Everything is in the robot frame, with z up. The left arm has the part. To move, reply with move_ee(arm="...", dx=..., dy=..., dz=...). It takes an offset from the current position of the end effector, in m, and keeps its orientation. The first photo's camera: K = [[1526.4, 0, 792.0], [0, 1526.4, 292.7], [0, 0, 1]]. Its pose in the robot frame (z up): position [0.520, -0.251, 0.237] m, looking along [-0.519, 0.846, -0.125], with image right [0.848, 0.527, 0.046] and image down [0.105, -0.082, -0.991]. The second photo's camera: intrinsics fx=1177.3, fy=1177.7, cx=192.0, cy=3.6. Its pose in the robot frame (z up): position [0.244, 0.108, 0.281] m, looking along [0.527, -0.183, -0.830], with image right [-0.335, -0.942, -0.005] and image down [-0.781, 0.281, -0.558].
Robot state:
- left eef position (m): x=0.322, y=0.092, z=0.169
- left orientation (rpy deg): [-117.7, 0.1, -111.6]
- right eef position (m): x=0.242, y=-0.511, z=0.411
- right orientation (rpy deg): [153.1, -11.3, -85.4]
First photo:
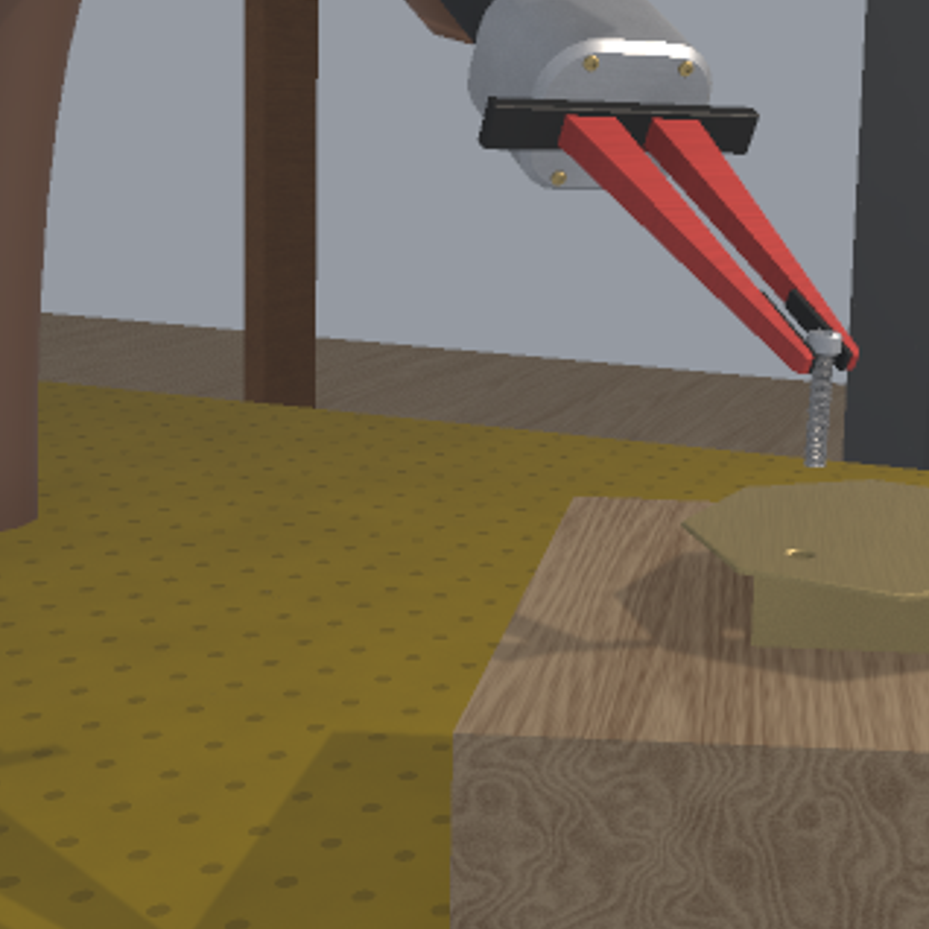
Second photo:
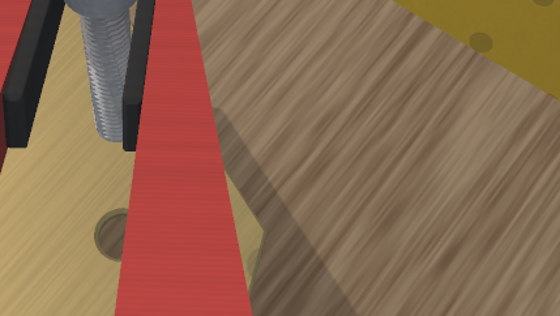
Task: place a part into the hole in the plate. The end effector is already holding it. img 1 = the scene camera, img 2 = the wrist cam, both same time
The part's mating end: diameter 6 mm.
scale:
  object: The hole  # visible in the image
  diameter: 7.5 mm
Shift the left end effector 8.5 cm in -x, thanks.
move_ee(arm="left", dx=-0.085, dy=0.000, dz=0.000)
